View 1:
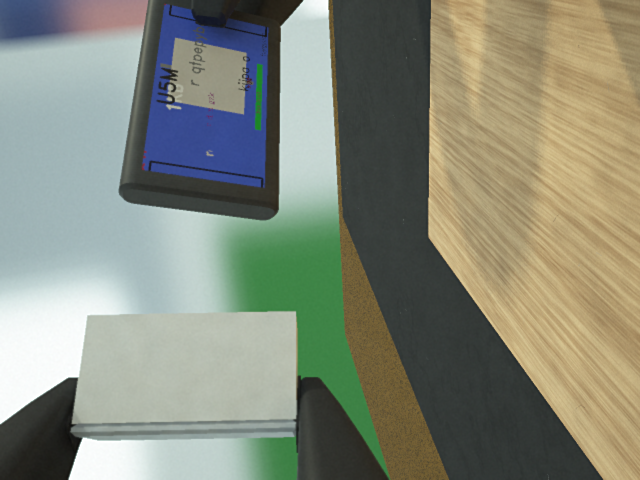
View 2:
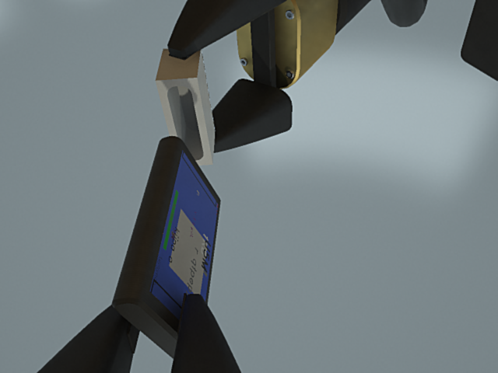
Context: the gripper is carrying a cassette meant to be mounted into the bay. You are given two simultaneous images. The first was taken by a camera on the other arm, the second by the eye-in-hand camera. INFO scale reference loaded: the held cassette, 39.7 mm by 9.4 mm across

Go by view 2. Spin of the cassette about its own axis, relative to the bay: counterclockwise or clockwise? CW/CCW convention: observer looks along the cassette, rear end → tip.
Counterclockwise

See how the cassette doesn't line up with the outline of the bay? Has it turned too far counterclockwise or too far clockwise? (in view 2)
counterclockwise

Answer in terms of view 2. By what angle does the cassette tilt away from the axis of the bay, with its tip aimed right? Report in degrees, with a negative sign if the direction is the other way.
+3.6

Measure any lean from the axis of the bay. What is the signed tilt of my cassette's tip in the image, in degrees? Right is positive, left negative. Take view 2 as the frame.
3.6°

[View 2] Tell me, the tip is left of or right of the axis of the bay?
Right

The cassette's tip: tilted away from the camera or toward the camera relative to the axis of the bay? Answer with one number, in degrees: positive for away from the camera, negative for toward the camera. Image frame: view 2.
-1.0

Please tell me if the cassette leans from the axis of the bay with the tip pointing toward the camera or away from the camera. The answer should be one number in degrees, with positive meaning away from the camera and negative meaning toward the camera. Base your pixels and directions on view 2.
-1.0

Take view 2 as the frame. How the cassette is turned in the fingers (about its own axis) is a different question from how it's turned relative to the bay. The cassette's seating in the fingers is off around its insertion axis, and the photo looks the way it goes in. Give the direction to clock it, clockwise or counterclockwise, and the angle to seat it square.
clockwise, 20.1°

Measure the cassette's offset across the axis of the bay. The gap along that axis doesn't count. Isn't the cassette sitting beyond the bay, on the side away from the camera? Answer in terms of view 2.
No

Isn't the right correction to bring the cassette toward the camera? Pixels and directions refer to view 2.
No
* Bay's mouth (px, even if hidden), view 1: (198, 322)
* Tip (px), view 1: (201, 205)
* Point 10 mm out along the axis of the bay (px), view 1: (200, 282)
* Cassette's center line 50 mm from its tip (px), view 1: (213, 56)
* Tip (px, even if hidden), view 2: (192, 172)
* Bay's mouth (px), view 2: (186, 126)
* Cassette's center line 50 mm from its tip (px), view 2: (169, 286)
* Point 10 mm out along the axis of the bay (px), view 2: (184, 141)
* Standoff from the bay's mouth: 28.8 mm
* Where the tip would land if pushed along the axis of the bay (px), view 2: (197, 125)
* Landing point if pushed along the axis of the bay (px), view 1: (193, 317)

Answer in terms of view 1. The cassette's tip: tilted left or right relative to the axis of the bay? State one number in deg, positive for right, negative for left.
-0.7

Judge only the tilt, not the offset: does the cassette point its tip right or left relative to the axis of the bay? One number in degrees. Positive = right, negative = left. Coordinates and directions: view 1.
-0.7
